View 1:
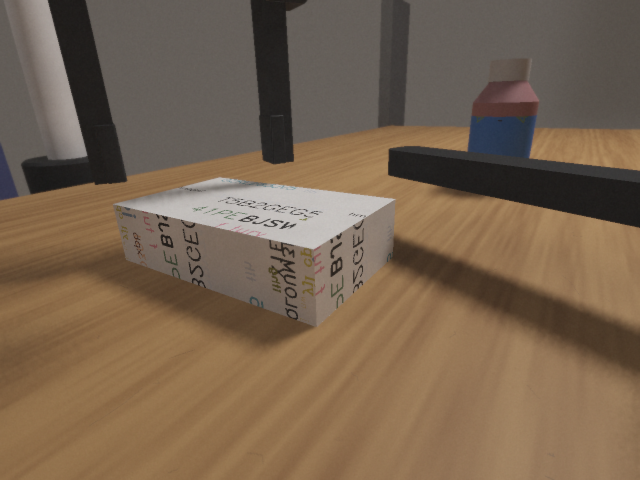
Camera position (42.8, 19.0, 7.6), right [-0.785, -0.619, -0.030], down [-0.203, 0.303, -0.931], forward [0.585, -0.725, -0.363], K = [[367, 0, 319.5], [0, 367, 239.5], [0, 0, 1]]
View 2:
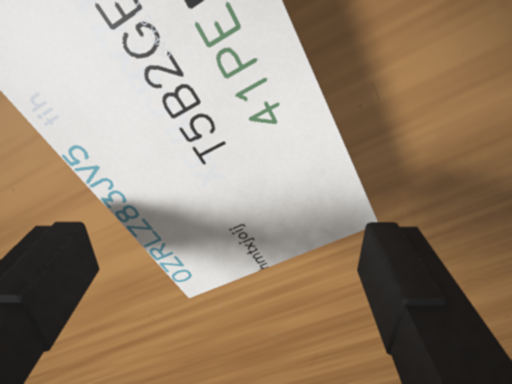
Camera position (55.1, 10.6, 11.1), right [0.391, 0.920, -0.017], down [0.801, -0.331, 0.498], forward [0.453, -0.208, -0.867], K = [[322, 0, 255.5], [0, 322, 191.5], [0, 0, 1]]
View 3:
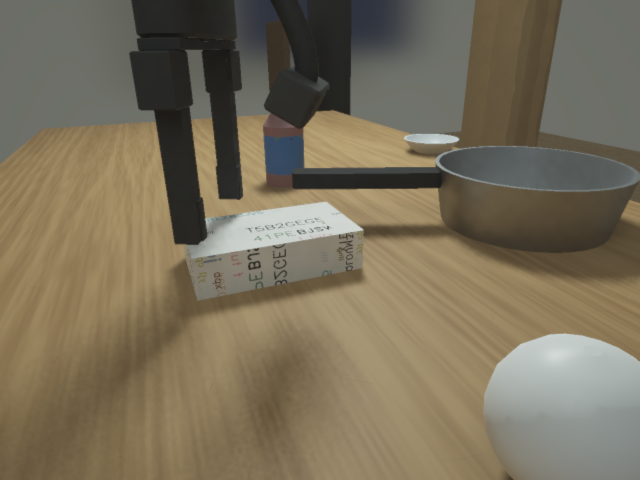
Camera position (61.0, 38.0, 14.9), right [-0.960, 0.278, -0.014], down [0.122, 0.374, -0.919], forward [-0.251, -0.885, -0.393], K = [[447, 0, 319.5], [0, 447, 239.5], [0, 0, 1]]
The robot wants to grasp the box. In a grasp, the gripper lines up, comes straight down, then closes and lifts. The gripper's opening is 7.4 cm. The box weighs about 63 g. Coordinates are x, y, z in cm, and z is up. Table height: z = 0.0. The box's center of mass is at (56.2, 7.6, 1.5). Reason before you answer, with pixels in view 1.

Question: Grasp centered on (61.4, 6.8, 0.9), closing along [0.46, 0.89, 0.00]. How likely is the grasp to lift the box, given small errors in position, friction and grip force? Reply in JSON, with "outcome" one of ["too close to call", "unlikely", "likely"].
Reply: Open fingertips: (139, 231) and (265, 212)
Their height above the table: 0.9 cm
Way in: clear.
The fingers overlap it by 2.2 cm from their tips.
They meet a corner or a slope.
That's too steep for friction to hold.
Answer: {"outcome": "unlikely"}
